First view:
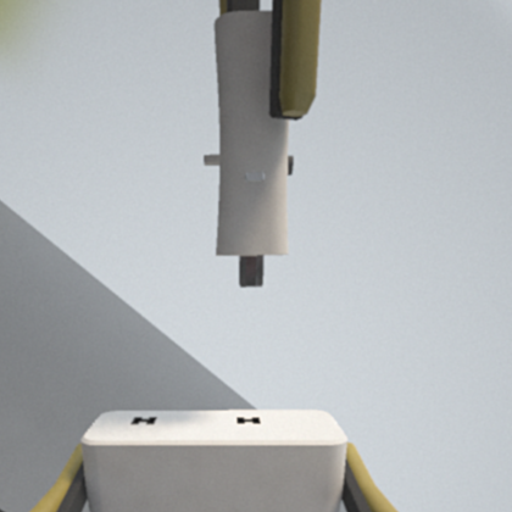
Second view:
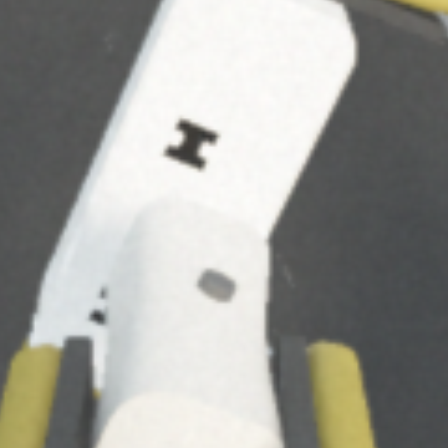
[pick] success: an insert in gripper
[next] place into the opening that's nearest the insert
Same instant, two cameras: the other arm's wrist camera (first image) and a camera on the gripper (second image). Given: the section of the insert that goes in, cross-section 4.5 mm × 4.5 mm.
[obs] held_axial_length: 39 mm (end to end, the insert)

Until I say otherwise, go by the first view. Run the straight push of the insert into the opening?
Yes. It's lined up and straight, so push it straight in.

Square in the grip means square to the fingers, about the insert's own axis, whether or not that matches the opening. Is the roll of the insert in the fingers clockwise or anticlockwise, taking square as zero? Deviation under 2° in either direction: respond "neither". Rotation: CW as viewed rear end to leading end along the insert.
clockwise
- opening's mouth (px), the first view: [248, 420]
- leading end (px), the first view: [250, 286]
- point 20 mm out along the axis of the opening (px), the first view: [250, 323]
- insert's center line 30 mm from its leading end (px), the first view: [253, 99]
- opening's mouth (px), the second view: [191, 144]
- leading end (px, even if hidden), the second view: [187, 246]
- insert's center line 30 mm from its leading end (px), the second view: [182, 414]
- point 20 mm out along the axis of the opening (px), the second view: [189, 217]
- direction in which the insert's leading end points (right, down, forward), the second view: [0.02, -0.46, 0.89]
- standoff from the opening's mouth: 26.8 mm
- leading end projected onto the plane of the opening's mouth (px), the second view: [190, 145]
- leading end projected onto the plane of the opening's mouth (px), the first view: [248, 420]
